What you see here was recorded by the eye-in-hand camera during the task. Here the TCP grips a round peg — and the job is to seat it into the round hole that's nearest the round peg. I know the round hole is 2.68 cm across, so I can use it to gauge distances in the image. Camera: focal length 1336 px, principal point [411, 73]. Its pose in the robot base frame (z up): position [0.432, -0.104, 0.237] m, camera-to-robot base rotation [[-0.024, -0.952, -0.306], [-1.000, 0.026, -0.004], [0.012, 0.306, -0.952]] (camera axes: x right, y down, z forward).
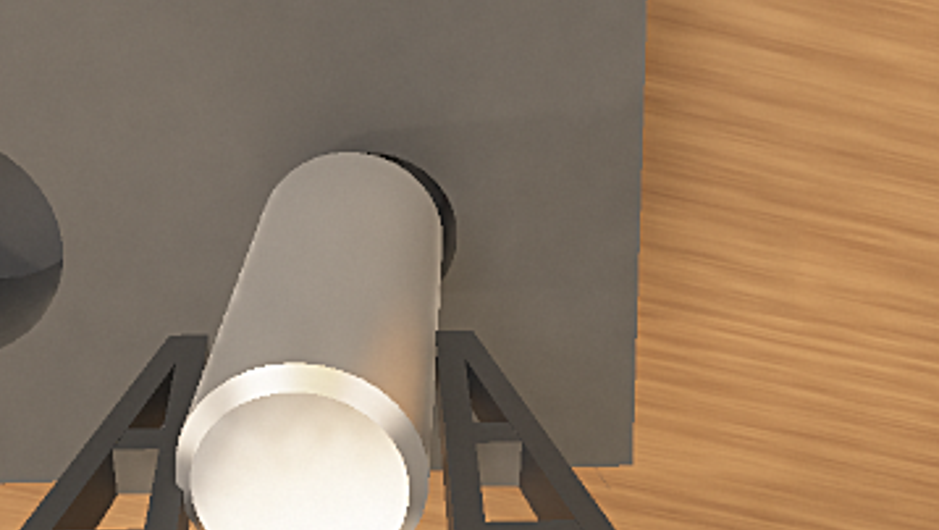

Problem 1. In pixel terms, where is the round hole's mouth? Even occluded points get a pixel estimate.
[368, 236]
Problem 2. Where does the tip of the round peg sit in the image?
[352, 231]
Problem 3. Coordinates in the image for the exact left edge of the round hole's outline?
[278, 231]
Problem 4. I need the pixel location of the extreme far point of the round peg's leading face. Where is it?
[348, 299]
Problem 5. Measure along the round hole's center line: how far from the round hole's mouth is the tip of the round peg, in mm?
6 mm
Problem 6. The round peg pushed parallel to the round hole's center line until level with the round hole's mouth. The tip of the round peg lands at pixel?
[353, 215]
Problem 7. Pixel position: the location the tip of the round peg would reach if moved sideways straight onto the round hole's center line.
[367, 252]
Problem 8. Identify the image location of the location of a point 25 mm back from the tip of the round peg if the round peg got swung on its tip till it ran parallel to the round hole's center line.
[346, 313]
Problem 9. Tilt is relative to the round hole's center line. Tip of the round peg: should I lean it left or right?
Left.
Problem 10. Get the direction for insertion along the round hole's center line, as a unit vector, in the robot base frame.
[0.00, 0.00, -1.00]
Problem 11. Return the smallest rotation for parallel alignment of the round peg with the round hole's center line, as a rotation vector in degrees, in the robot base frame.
[3, 0, 0]
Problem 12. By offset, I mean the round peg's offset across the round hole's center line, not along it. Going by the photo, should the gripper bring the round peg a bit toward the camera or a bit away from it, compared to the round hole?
A bit away from the camera, 3 mm.
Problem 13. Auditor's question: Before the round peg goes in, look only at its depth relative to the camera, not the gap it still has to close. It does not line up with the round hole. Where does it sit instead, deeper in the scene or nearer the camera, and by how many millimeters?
Nearer the camera, 3 mm
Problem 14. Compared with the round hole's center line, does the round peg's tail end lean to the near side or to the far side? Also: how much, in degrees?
0°
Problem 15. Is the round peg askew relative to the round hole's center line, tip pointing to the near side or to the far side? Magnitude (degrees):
0°
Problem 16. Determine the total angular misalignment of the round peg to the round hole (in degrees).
3
